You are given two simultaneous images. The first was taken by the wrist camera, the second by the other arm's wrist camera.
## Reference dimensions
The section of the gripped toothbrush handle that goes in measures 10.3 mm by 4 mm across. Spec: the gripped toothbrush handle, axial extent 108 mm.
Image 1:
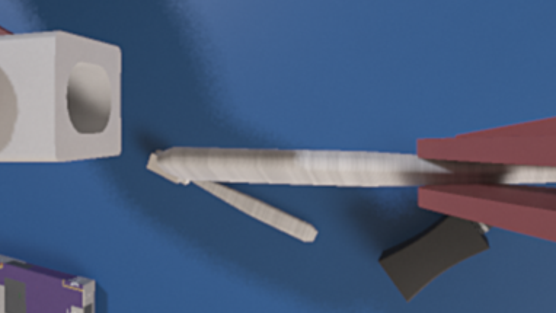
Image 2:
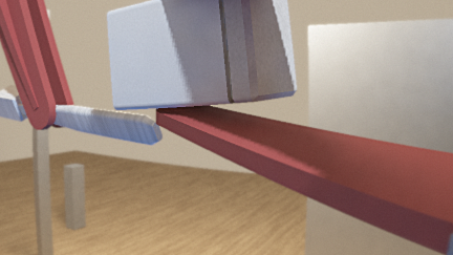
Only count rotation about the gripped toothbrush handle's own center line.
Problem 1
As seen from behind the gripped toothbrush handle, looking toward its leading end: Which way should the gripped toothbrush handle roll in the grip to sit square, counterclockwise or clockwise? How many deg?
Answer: counterclockwise, 25 deg
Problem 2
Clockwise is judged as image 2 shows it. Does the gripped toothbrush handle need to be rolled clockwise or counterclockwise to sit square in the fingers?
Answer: clockwise
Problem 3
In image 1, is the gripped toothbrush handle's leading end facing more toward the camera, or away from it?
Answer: away
